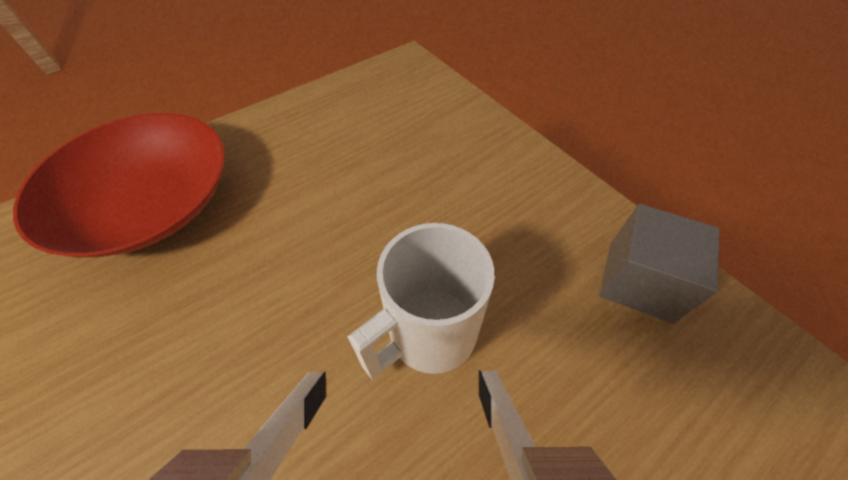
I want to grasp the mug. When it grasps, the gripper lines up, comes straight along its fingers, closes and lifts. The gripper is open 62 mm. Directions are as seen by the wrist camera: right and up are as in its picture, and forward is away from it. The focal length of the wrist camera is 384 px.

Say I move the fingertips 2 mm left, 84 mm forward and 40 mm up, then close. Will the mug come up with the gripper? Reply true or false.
true

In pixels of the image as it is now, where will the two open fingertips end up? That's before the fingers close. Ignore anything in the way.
[358, 270] and [456, 269]

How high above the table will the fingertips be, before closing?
91 mm

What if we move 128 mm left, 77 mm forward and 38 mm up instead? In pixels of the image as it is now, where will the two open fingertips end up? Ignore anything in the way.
[147, 274] and [249, 273]

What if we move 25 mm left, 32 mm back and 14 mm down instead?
[224, 464] and [415, 462]

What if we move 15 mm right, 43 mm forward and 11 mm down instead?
[376, 375] and [496, 374]

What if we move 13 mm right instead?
[357, 384] and [509, 382]
